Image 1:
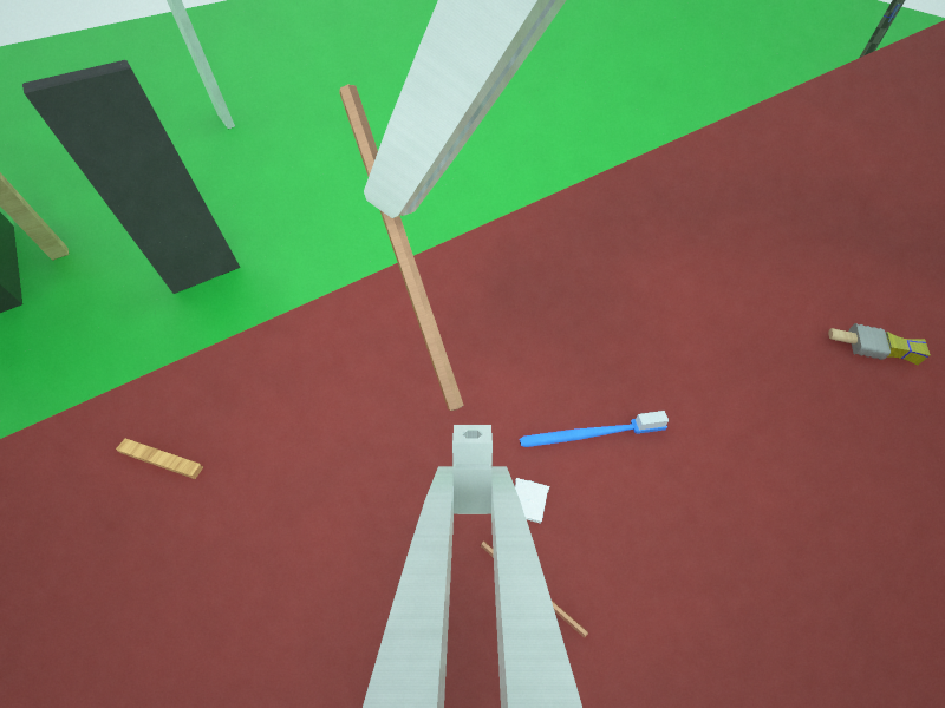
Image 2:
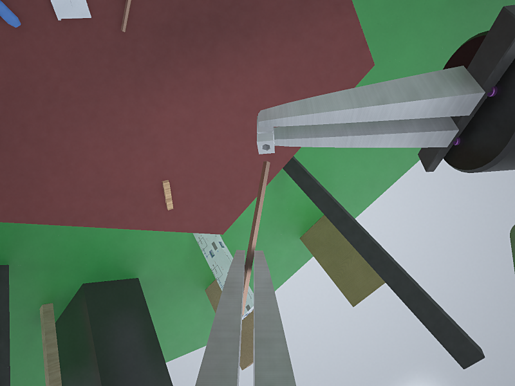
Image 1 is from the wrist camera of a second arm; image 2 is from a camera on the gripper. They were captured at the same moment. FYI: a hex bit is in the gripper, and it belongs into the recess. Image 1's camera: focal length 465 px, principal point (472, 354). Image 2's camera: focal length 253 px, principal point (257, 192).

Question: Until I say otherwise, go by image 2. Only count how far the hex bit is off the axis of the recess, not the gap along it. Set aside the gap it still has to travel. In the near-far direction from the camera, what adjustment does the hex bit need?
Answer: Move it nearer the camera.
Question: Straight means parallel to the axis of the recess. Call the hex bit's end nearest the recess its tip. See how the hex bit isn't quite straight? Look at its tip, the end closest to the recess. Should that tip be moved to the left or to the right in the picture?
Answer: Left
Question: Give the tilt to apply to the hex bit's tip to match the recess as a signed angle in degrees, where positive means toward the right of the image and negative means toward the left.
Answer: -10°
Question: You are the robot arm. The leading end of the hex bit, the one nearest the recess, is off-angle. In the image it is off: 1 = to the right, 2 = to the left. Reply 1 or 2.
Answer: 1
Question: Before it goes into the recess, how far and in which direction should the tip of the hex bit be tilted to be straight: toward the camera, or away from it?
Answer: 19° away from the camera
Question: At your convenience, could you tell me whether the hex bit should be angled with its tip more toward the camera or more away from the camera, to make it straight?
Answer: Away
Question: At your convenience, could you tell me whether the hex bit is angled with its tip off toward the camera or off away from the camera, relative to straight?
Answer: Toward
